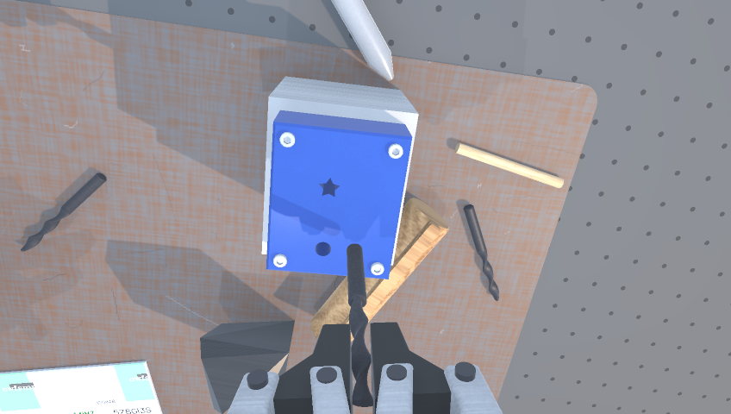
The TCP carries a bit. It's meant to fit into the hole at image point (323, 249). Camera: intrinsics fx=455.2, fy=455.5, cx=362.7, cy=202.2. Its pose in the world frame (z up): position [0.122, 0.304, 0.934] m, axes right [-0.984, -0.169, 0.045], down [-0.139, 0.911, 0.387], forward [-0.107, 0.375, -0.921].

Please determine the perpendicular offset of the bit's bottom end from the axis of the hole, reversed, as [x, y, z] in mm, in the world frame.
[11.3, 5.7, 0.0]
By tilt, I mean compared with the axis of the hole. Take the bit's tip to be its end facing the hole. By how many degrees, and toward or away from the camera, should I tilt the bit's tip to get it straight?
6 degrees, away from the camera.
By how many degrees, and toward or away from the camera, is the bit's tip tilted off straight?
6 degrees, toward the camera.
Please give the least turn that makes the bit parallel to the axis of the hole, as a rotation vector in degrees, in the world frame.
[6, 1, 0]
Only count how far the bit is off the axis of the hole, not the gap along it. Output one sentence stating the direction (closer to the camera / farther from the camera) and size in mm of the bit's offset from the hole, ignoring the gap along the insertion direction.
The bit is 4.1 mm closer to the camera.
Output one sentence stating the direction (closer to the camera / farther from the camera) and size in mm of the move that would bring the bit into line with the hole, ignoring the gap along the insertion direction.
Move it 4.1 mm farther from the camera.
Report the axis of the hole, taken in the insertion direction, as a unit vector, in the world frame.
[0.00, 0.00, -1.00]
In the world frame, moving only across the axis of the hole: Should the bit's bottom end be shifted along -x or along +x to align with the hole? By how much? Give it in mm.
11.3 mm +x
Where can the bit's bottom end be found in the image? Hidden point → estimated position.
(354, 249)
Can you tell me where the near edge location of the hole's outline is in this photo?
(323, 242)
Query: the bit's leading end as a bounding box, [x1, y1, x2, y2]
[348, 243, 360, 254]
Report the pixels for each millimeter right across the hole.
2.6
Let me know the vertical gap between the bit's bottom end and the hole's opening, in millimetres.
7.4
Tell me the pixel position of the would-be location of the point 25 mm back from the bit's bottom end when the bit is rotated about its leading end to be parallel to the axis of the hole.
(356, 286)
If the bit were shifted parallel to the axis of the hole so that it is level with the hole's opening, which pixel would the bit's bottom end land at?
(353, 240)
